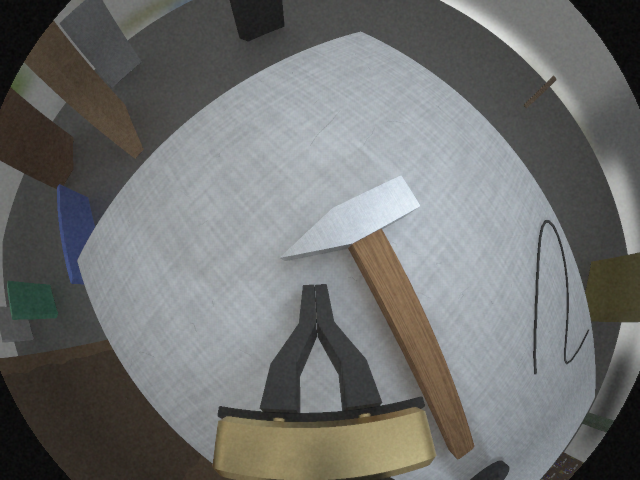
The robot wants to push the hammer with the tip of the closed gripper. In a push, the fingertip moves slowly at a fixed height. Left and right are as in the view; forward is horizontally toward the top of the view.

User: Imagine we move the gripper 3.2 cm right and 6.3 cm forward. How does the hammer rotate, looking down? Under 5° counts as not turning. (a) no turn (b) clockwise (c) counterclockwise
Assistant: b

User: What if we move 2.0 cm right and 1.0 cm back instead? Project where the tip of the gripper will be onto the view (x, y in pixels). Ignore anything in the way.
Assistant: [344, 307]
